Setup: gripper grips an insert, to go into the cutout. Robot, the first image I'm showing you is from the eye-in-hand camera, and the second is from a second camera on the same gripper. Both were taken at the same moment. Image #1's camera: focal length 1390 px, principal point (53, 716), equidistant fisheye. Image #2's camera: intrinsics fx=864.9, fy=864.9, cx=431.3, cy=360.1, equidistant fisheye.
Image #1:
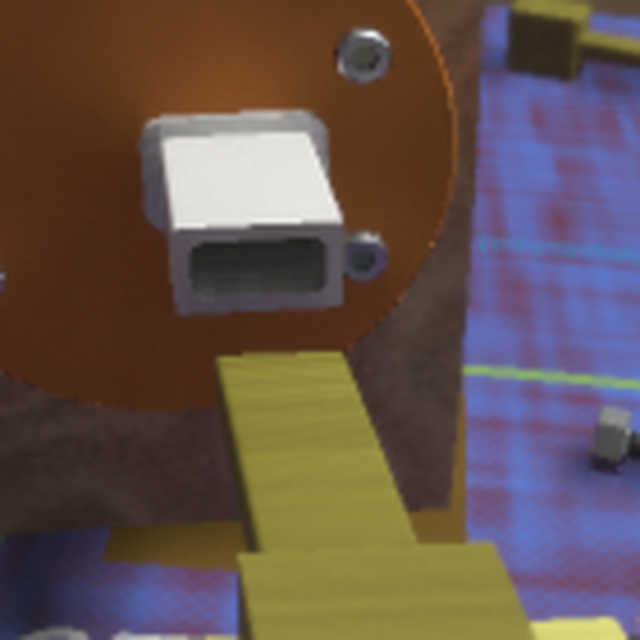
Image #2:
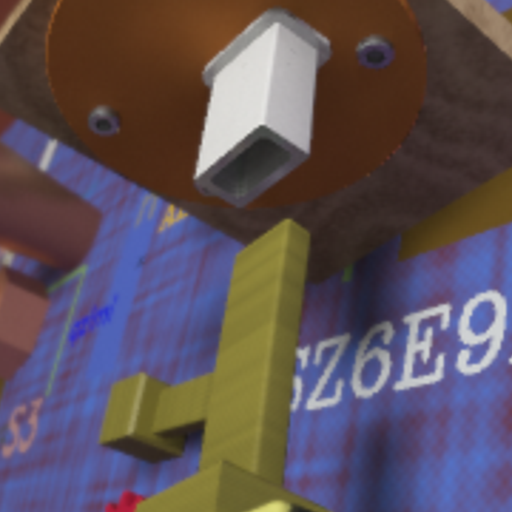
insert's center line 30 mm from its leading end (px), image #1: (336, 569)
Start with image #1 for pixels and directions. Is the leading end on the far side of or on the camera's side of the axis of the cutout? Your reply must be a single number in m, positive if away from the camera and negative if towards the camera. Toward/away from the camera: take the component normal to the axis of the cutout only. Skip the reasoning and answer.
0.0049
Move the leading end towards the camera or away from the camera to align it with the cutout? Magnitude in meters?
towards, 0.0049 m
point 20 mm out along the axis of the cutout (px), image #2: (236, 281)
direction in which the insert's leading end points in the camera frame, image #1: [0.00, -0.65, 0.76]
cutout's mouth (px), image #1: (259, 268)
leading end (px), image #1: (279, 377)
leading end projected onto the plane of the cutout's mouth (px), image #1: (264, 314)
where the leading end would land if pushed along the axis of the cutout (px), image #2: (278, 183)
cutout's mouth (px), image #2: (250, 168)
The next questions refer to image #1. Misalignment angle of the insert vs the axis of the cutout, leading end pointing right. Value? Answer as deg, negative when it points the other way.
-2.2
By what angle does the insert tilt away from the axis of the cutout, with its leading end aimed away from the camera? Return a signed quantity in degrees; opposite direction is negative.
4.1
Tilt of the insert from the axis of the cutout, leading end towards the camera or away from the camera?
away
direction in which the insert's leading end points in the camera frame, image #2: [0.00, -0.82, 0.58]
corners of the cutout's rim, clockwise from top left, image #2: (207, 181), (263, 134), (295, 155), (238, 199)
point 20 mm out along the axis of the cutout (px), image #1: (285, 377)
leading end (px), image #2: (272, 246)
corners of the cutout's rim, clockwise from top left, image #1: (189, 243), (327, 237), (327, 292), (191, 299)
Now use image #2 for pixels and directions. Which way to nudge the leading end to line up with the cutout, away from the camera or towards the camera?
towards
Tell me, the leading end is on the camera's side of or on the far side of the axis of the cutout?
far side
